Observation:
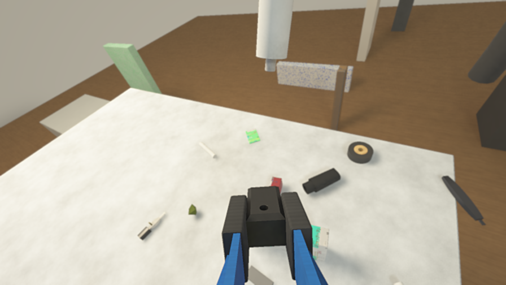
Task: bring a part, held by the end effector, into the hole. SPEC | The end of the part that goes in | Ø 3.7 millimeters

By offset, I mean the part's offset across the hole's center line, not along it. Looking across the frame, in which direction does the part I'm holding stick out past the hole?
To the right.

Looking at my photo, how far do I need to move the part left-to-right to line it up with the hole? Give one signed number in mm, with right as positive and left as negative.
-5 mm

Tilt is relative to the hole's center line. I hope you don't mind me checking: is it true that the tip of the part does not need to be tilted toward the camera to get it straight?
No

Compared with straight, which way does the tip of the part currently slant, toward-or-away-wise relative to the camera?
Away from the camera

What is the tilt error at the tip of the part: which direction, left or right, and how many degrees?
Left, 7.4°

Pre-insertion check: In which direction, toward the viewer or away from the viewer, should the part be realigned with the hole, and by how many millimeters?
Toward the viewer, 3 mm
